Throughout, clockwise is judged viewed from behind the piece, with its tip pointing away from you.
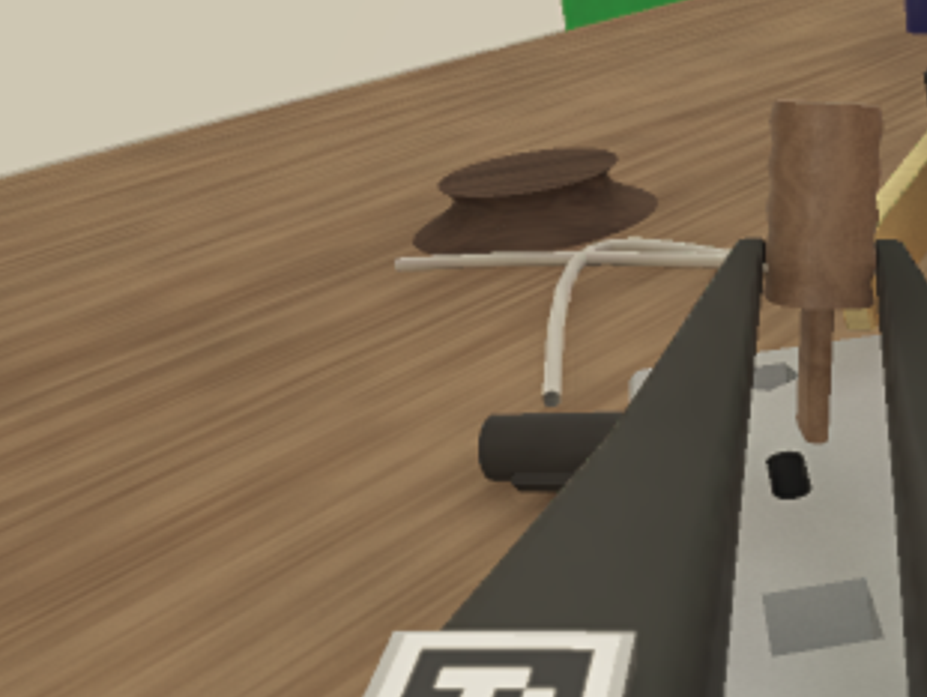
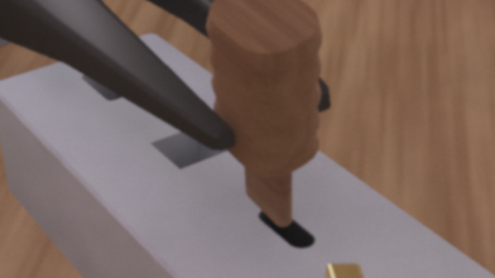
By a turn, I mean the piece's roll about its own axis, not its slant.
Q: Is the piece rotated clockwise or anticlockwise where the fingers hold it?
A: anticlockwise
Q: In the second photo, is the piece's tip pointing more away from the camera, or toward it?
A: away
